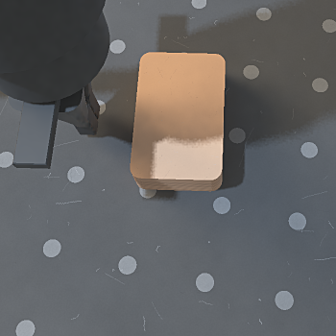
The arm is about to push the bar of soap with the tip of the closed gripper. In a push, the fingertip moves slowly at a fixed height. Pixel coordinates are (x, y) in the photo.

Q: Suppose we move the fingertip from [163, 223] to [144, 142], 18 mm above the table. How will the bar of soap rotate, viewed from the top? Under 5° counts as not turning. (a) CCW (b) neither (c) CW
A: c
